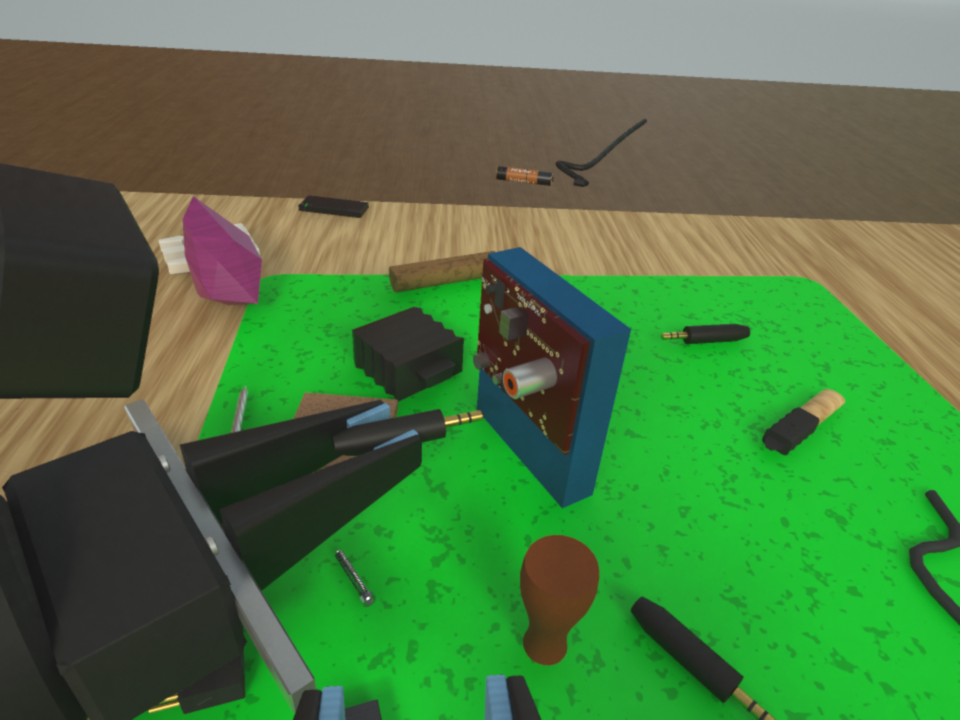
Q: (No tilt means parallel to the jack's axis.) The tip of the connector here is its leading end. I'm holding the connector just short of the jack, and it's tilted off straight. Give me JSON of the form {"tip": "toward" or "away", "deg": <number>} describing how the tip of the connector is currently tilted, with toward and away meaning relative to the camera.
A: {"tip": "toward", "deg": 6}

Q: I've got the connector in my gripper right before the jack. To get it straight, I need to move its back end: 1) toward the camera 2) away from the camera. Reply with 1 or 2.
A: 1

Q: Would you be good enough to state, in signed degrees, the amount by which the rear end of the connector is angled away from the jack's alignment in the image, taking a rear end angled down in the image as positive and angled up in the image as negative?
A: -7°

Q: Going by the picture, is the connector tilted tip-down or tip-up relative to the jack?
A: tip-down

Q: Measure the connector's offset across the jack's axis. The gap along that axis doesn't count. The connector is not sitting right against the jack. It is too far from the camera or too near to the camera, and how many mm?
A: Too far from the camera, by 6.3 mm.

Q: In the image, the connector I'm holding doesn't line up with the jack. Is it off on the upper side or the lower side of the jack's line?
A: lower

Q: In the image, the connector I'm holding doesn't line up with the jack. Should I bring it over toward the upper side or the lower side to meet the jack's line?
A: upper

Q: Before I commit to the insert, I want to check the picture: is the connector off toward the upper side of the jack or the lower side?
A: It's off toward the lower side in the picture.
